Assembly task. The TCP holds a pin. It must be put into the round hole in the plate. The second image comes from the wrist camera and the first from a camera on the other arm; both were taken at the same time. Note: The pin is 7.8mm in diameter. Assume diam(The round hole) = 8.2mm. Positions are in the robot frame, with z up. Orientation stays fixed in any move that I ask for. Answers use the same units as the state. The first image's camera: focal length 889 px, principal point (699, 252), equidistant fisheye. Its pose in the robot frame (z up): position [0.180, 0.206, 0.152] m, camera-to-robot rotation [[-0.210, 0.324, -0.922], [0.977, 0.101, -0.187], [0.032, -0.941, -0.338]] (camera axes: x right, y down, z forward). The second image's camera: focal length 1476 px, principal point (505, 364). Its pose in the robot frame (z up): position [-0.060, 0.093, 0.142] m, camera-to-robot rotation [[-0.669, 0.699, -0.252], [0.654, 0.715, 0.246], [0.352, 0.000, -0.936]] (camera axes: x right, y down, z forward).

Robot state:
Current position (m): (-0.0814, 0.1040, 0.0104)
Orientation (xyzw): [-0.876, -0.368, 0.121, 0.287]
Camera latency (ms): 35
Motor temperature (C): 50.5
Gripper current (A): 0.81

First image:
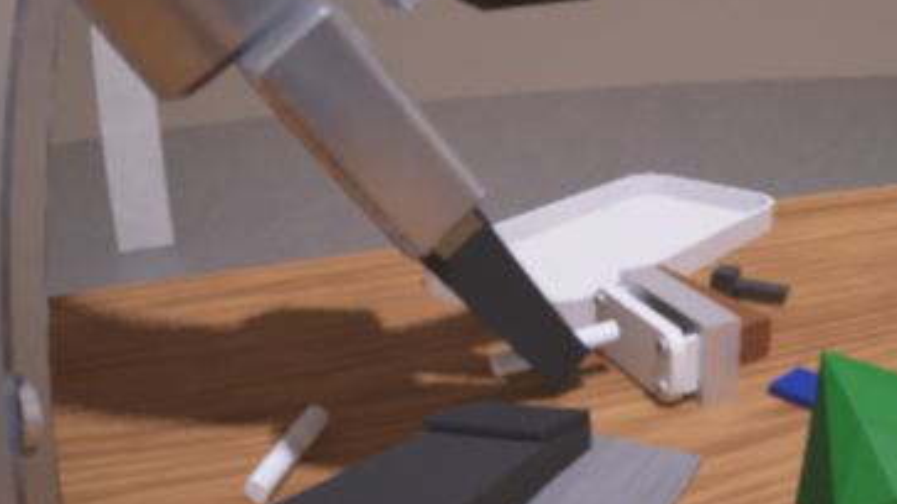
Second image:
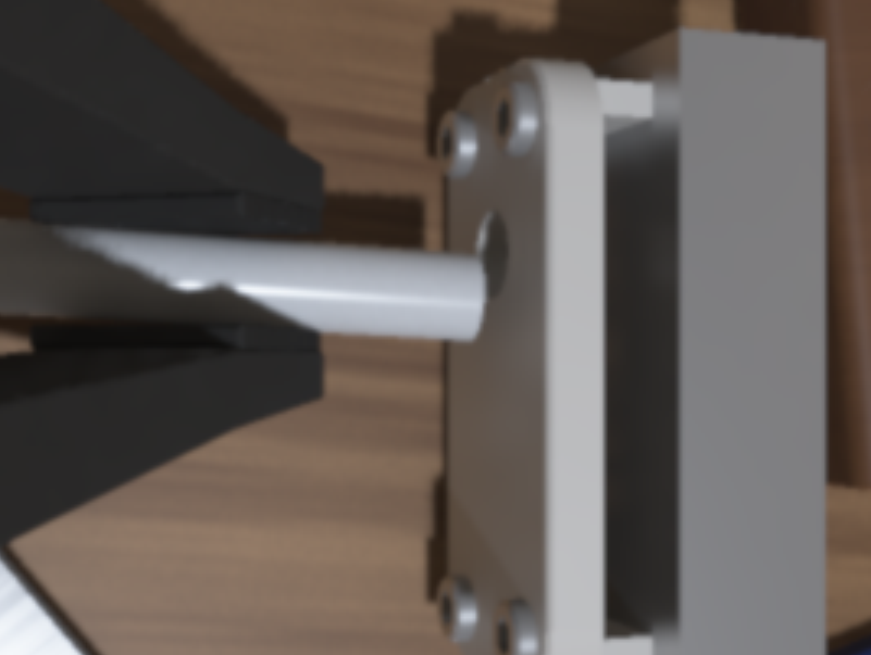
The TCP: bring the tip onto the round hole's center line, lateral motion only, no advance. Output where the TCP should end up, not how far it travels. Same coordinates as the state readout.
(-0.0842, 0.1011, 0.0085)
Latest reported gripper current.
0.81 A
